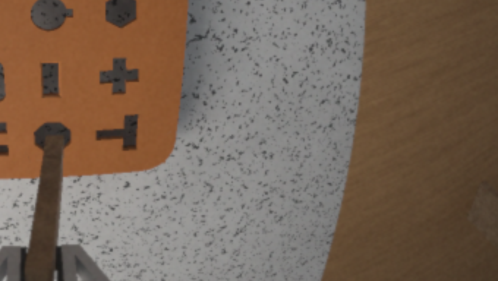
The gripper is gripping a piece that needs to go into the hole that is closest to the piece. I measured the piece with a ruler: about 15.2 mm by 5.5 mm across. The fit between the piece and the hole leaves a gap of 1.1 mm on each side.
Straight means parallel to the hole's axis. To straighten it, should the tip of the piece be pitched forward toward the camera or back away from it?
The tip should be pitched forward toward the camera.
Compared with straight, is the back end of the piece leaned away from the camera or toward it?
Toward the camera
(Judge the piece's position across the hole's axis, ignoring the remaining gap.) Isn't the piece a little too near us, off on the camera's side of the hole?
Yes
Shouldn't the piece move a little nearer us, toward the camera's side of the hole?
No
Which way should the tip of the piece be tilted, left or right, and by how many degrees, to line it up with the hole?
Left, 5.5 degrees
